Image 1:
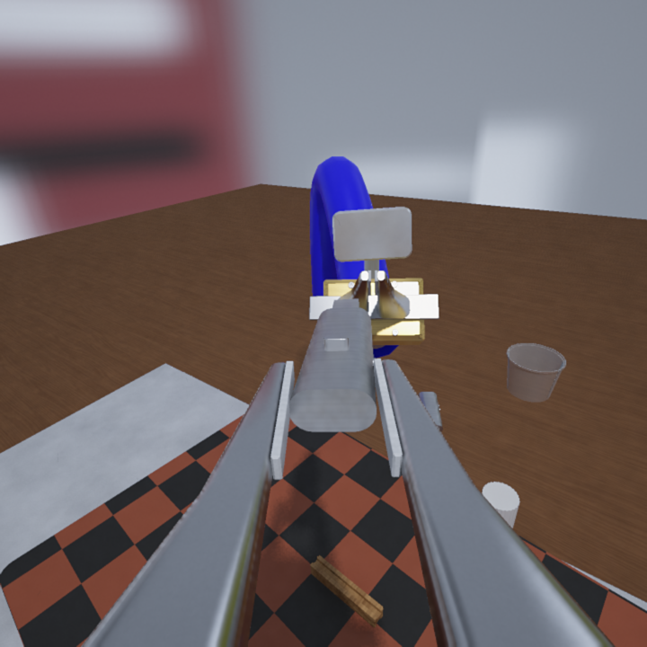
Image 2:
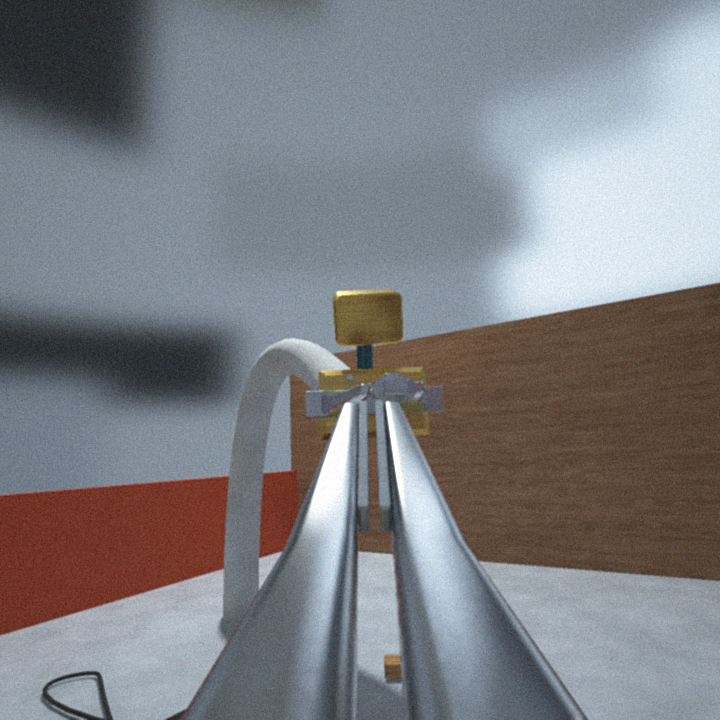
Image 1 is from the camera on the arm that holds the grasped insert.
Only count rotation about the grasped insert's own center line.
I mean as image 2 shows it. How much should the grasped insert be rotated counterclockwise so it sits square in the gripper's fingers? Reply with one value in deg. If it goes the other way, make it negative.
2
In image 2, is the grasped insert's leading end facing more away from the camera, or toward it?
Toward
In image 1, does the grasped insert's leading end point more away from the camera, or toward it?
Away
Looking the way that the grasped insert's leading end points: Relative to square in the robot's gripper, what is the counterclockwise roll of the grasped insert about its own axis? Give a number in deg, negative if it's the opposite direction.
2
